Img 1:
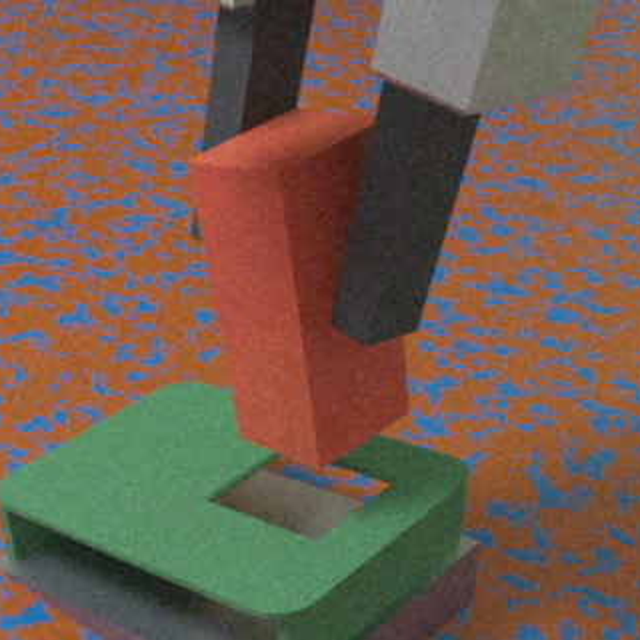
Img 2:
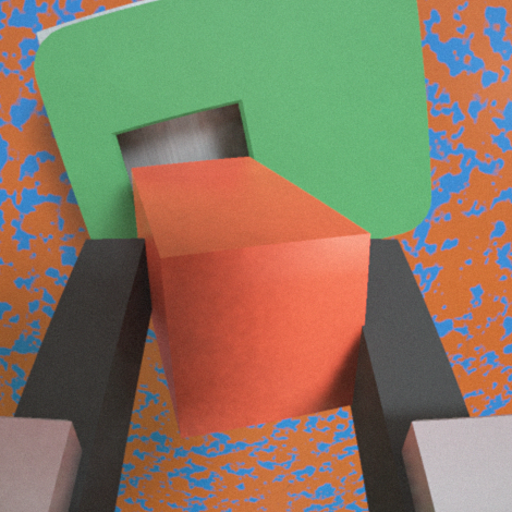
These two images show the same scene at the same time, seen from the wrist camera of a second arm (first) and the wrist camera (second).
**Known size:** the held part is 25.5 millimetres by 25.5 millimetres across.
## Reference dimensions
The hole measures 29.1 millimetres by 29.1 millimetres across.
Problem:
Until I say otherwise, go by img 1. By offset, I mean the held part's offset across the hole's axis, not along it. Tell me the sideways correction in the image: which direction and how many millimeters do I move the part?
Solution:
Left, 4.5 mm

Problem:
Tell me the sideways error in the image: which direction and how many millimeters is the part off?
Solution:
Right, 4.5 mm

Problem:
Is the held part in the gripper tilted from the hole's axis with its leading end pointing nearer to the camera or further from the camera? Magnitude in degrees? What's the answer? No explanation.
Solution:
further, 2 degrees

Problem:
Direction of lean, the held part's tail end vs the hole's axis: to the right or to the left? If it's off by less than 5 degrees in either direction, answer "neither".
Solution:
left

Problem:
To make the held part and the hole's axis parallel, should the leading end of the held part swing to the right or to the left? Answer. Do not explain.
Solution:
left

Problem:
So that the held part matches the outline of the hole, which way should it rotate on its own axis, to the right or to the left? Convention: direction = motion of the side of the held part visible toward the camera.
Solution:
right

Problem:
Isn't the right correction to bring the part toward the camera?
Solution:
Yes

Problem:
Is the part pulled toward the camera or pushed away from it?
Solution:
pushed
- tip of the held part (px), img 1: [322, 425]
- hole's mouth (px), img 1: [300, 488]
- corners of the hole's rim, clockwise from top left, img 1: [207, 498], [287, 445], [393, 478], [314, 537]
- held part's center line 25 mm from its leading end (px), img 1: [307, 311]
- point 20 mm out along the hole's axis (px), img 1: [301, 402]
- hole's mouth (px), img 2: [191, 176]
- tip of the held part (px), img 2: [194, 218]
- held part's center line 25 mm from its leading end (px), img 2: [218, 256]
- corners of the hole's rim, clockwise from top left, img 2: [115, 135], [239, 103], [261, 214], [149, 244]
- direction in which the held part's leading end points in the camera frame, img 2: [-0.25, -0.41, 0.88]
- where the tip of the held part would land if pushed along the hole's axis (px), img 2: [189, 197]
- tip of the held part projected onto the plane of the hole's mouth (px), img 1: [320, 481]

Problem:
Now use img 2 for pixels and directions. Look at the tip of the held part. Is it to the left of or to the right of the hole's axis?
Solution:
left

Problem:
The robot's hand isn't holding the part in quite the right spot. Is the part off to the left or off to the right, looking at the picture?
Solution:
It's off to the left.

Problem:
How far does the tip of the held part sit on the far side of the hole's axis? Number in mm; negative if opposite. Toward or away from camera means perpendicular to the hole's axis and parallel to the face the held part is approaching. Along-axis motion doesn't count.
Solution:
+5.1
